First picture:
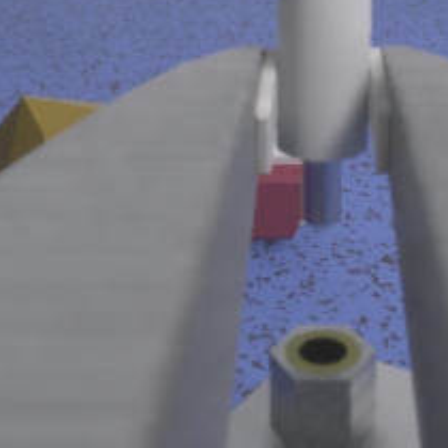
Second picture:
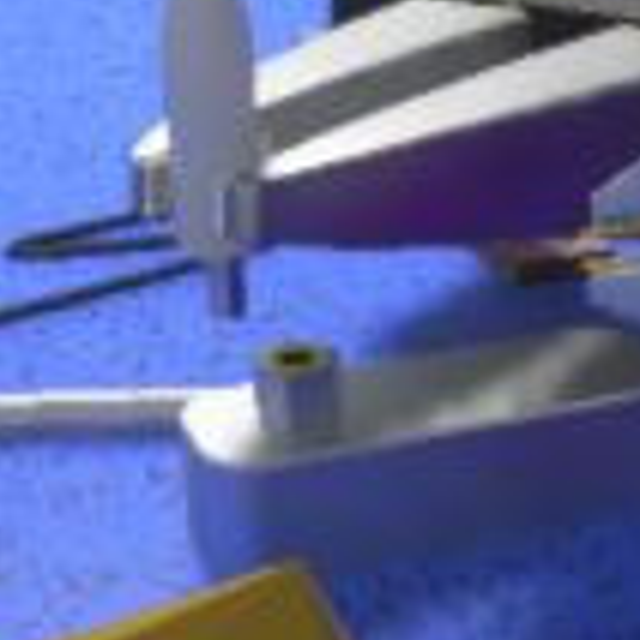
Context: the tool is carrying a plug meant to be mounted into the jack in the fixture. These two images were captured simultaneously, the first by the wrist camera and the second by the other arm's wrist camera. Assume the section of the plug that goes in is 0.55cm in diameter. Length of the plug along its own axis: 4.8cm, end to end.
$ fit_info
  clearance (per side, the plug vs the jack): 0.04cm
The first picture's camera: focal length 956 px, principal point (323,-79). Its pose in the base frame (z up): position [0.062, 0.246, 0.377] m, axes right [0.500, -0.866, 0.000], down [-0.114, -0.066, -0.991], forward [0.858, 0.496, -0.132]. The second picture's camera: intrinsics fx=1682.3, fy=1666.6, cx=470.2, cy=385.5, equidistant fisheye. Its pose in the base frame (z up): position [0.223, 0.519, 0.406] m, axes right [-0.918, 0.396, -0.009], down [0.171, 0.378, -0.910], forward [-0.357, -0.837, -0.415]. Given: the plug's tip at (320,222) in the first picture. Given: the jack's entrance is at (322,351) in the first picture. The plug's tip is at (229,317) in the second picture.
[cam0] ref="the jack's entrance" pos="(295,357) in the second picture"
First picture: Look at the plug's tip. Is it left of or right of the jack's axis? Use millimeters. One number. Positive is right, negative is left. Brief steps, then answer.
Tip at (320,222), jack at (322,351)
Gap along the axis ≈ 10.8 mm
Pushed straight in, it lands at (320,296)
Its miss has a component of 2.1 px left
Scale that way ≈ 7.6 px/mm
Offset = 2.1 / 7.6 = 0.3 mm
So: -0.3

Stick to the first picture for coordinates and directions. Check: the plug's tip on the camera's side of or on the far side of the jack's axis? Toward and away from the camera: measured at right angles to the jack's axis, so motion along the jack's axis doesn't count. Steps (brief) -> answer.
The first picture: tip at (320,222), jack at (322,351)
The second picture: tip at (229,317), jack at (295,357)
Let g be the gap along the axis, d the offset away from the first picture's camera, and s the offset to the right in the first picture
s ≈ -0.3 mm
In the first picture it looks 16.1 mm out along the axis: 0.85 g + 0.53 d = 16.1
In the second picture it looks 6.0 mm out along the axis: 0.92 g - 0.29 d + 0.27 s = 6.0
Solving: g = 10.8 mm, d = 13.1 mm
So: far side

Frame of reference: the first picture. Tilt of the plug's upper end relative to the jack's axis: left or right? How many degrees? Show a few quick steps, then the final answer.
Tip at (320,222)
30 mm back along its center line: (324,7)
If it were straight, that would be at (320,7)
The difference has a component of 3.9 px right
At about 7.52 px/mm, that's 3.9 / 7.52 = 0.5 mm
Its upper end leans asin(0.5 / 30) = 1° that way, so its tip points left
So: 1° right

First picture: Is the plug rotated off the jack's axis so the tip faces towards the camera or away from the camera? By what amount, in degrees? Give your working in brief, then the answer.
If it were straight, the plug would be seen about 65° from end-on
It's seen about 66° from end-on
Its upper end leans 66 - 65 = 1° away from the camera, so its tip points towards the camera
So: 1° towards

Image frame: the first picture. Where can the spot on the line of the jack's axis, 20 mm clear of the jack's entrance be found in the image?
(322,198)

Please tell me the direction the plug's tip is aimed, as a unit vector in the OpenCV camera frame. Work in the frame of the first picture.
[-0.02, 0.99, 0.12]

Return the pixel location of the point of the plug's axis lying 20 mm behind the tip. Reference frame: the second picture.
(217,181)

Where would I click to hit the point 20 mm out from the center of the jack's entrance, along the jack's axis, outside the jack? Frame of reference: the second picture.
(289,229)

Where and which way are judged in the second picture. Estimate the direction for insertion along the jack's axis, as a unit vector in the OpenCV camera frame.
[0.01, 0.91, 0.41]

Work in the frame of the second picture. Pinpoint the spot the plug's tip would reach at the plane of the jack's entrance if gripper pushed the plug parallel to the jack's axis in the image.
(235,388)

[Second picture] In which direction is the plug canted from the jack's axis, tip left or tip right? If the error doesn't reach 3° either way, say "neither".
neither
